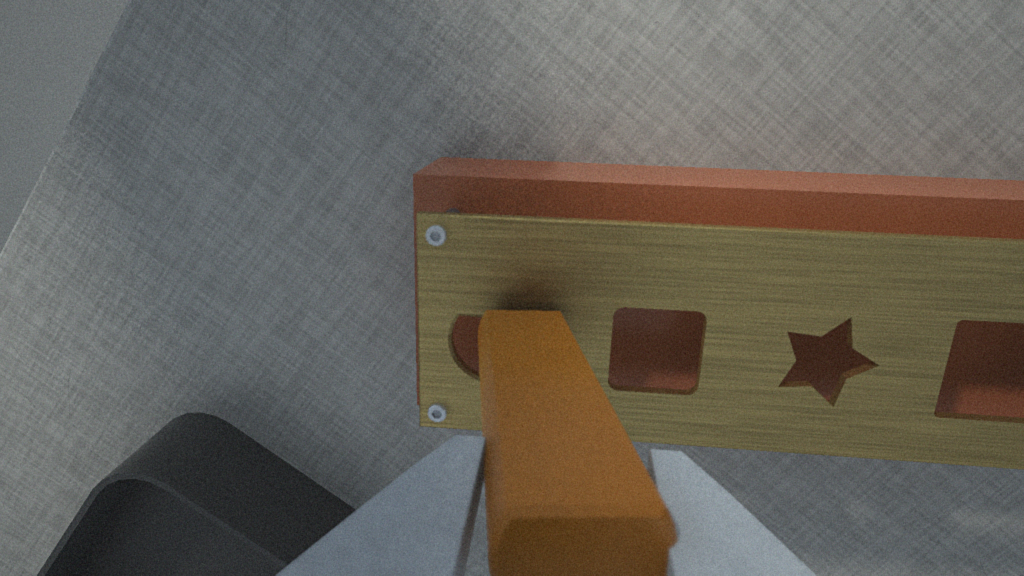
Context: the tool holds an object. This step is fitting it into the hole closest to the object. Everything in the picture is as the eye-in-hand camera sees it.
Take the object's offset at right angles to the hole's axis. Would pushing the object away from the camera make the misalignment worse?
No
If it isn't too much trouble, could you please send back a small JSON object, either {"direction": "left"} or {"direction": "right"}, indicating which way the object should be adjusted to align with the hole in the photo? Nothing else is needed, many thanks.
{"direction": "left"}
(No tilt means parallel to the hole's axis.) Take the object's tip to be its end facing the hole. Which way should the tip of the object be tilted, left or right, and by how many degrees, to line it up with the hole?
Right, 7 degrees
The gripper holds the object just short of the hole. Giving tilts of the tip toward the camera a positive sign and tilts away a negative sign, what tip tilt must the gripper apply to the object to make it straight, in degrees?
+7°
